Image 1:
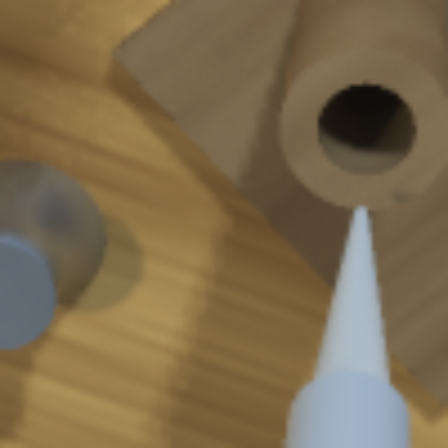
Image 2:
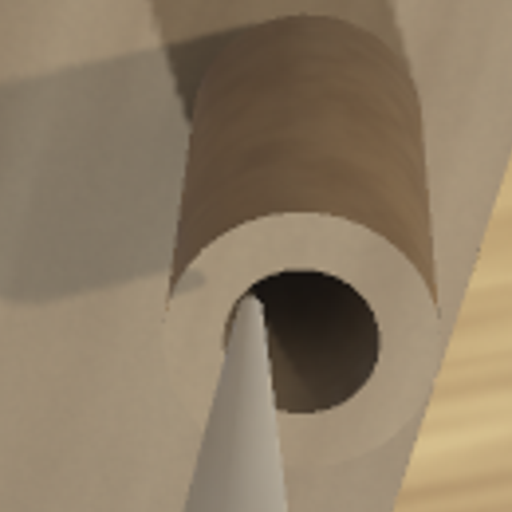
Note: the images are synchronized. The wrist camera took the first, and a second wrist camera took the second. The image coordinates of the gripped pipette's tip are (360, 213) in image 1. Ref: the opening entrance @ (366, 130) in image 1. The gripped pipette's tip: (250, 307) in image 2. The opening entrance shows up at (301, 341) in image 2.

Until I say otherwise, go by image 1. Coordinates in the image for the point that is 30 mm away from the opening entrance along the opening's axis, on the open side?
(360, 245)
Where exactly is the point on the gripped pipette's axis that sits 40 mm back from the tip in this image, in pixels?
(350, 401)
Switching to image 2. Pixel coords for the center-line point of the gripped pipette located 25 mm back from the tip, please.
(238, 475)
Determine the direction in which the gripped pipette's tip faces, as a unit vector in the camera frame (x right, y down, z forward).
[0.01, -0.30, 0.95]
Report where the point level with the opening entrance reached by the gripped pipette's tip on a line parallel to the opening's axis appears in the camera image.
(253, 264)
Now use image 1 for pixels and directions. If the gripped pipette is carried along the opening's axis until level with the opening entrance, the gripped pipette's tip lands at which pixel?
(362, 185)
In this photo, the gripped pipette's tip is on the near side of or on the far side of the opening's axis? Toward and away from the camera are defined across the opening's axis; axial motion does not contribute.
far side
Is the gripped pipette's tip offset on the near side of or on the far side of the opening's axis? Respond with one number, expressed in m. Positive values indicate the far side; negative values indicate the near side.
0.0067
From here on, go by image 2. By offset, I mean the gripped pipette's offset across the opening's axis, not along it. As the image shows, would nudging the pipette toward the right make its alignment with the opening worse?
No
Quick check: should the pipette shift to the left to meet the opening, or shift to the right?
It should shift to the right.
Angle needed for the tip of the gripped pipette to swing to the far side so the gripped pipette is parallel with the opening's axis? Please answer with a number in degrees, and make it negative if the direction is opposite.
0
